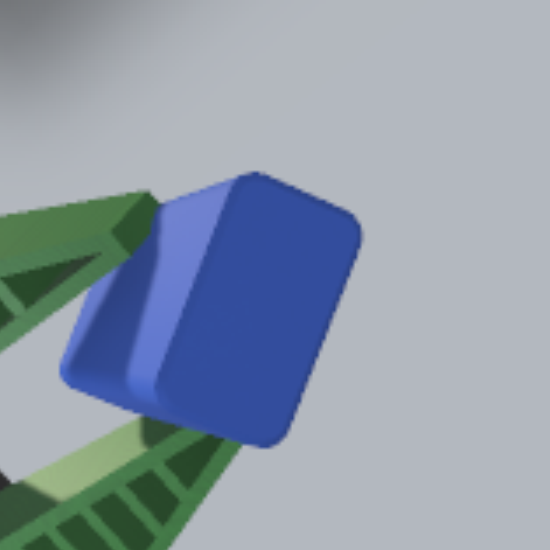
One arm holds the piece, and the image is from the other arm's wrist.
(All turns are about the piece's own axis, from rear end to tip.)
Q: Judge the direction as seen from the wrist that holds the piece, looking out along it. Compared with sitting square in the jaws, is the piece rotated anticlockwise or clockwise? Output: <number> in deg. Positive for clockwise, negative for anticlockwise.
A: 26
